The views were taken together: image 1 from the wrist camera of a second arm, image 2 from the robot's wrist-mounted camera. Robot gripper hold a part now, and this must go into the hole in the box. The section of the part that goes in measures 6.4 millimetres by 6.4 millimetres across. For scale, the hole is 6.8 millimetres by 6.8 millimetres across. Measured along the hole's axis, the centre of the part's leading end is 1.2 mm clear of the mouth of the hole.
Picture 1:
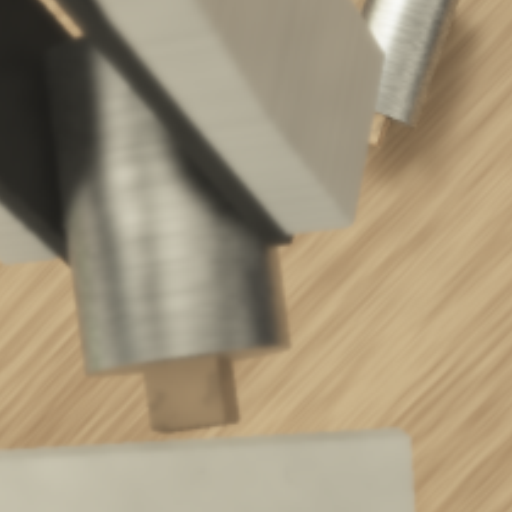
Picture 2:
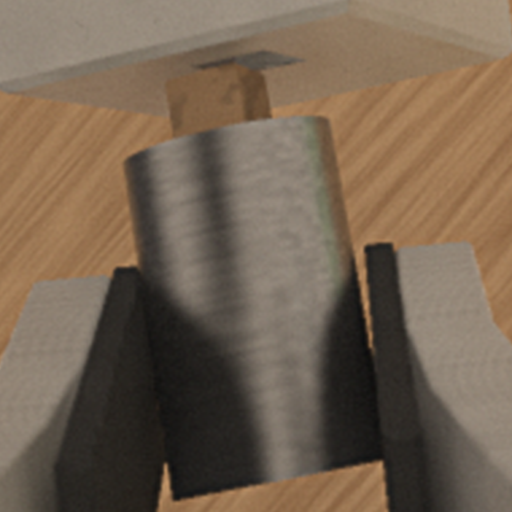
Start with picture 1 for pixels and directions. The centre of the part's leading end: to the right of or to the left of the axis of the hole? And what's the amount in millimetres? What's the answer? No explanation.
right, 1.4 mm

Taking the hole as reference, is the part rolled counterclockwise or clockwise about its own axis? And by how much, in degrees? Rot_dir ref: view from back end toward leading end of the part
clockwise, 10 degrees

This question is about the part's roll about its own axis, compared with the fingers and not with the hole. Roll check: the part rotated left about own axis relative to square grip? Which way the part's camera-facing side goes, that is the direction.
no

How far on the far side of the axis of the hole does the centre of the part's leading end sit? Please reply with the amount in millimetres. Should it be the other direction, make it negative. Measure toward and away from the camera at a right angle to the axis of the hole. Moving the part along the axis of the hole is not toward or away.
-3.2

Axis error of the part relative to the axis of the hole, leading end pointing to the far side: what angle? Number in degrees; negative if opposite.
0

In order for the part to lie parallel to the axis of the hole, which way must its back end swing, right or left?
right

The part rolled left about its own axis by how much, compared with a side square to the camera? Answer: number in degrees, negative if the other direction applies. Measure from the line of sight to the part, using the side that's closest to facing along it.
13
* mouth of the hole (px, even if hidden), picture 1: [182, 443]
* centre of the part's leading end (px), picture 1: [196, 427]
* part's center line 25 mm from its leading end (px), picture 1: [158, 139]
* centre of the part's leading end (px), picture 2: [215, 77]
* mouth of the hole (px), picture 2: [249, 63]
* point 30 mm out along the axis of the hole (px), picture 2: [288, 423]
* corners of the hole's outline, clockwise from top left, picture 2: [194, 66], [262, 50], [304, 60], [237, 75]
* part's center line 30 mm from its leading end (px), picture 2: [274, 440]
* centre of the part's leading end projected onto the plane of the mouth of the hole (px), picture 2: [213, 63]
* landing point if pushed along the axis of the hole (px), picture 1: [197, 441]
